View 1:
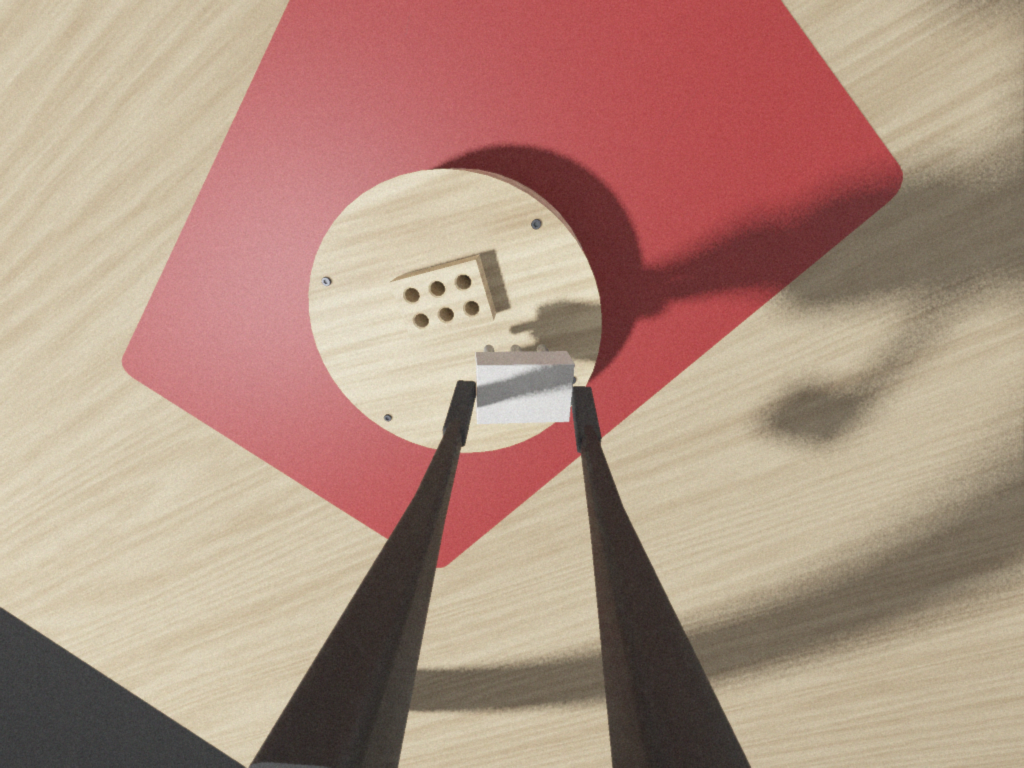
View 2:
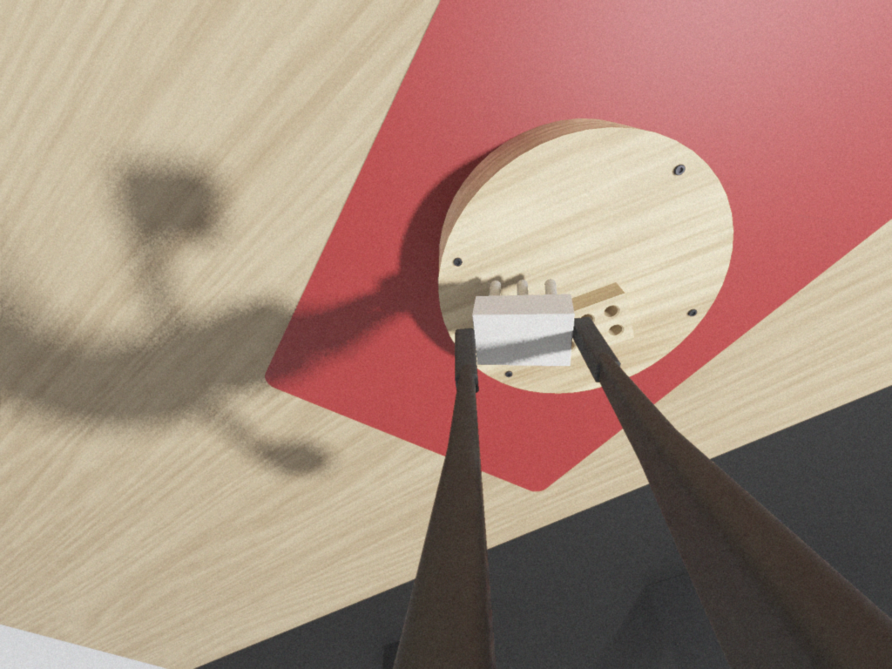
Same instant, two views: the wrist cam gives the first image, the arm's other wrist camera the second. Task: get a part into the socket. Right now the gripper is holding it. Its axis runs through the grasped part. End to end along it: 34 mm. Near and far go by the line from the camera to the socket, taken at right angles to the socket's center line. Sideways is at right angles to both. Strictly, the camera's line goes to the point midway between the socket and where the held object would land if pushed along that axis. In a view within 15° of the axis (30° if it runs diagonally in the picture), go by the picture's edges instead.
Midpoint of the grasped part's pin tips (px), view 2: (522, 295)
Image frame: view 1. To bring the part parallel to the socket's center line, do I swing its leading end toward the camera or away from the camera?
Toward
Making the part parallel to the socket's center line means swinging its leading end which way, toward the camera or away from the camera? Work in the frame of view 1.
Toward
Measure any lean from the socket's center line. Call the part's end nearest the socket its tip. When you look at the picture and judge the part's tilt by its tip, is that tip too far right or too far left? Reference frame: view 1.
The tip is too far left.
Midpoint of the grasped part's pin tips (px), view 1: (514, 361)
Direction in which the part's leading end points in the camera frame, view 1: [-0.11, -0.42, 0.90]
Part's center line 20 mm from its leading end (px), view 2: (522, 320)
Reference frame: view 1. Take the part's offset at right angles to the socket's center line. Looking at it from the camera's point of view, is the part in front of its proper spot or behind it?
behind
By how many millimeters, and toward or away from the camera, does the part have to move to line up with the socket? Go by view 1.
12.1 mm toward the camera.
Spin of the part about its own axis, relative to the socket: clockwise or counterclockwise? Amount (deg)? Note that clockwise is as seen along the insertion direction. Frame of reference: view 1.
16.9° clockwise
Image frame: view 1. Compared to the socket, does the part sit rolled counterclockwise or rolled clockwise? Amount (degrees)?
16.9° clockwise
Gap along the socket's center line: 2.9 mm
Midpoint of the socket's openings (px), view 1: (442, 302)
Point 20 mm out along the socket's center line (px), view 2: (603, 354)
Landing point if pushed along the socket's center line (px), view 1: (515, 359)
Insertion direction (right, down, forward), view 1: [0.07, -0.45, 0.89]
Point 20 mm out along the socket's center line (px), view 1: (431, 316)
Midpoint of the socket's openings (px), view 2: (589, 330)
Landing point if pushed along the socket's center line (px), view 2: (521, 292)
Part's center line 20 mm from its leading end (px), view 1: (520, 379)
